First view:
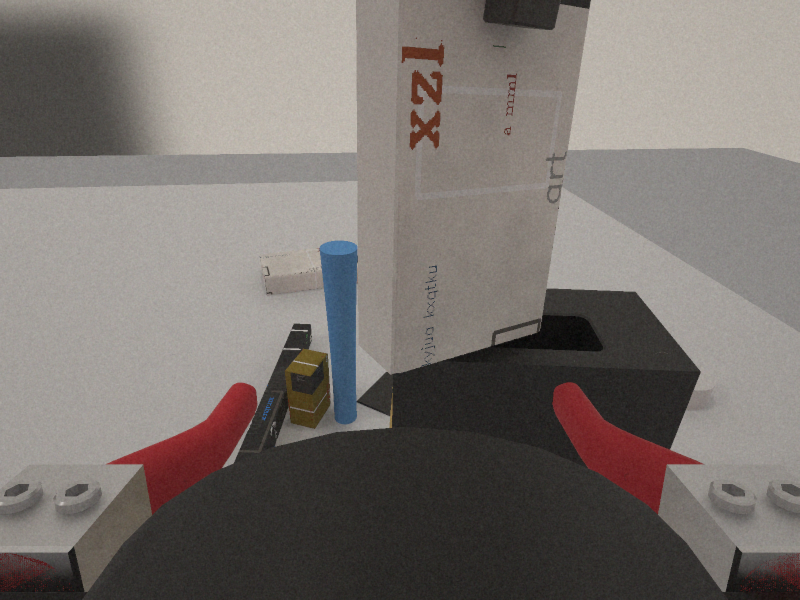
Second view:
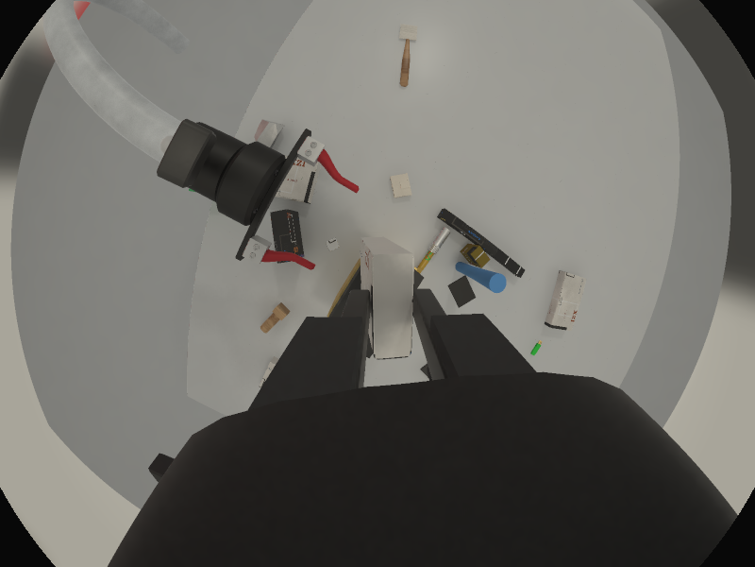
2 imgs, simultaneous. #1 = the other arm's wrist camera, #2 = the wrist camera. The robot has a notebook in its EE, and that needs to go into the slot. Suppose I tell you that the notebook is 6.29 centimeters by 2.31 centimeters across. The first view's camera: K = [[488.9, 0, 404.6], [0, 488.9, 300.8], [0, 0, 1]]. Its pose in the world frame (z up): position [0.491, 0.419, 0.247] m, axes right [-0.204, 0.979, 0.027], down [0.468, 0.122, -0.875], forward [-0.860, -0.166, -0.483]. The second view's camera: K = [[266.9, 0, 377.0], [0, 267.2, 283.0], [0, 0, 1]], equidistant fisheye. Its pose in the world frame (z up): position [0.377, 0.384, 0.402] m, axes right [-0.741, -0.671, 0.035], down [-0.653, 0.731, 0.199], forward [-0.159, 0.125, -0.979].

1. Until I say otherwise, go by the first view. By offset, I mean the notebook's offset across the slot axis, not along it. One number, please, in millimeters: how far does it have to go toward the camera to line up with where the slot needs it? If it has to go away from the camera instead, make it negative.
-15.2 mm
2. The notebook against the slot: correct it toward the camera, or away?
away
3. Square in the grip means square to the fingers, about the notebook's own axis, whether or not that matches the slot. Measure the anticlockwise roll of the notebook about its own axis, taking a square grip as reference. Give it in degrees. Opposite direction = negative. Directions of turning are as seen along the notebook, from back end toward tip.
0
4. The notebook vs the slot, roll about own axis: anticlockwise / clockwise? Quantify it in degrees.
anticlockwise, 33°
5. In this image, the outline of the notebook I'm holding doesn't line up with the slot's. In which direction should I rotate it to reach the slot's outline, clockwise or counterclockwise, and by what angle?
Clockwise, 33°.
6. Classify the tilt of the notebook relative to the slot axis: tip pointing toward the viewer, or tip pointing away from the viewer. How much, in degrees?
toward, 6°
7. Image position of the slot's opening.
(508, 328)
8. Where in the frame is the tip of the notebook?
(454, 337)
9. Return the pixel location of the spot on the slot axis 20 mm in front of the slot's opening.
(515, 279)
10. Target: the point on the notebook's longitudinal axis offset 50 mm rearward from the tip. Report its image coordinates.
(465, 190)
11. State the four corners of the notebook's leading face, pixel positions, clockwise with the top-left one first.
(357, 343), (500, 308), (544, 331), (392, 376)
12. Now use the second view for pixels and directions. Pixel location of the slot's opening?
(371, 295)
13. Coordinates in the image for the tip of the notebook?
(372, 270)
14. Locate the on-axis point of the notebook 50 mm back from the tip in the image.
(380, 284)
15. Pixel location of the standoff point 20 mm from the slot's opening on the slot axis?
(372, 300)
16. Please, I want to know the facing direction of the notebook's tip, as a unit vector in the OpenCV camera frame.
[-0.12, -0.25, 0.96]
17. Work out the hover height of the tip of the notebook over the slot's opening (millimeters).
2.8 mm
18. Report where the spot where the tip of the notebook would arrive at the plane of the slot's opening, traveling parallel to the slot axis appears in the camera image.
(372, 270)
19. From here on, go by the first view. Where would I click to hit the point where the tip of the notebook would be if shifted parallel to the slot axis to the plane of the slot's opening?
(453, 344)
